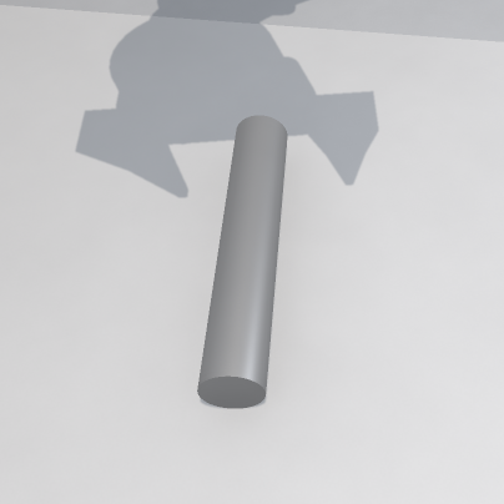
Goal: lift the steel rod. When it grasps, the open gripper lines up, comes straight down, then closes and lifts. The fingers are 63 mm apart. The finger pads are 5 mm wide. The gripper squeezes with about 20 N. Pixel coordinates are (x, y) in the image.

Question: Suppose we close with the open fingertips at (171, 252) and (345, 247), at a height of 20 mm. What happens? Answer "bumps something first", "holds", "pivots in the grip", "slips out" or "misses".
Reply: slips out
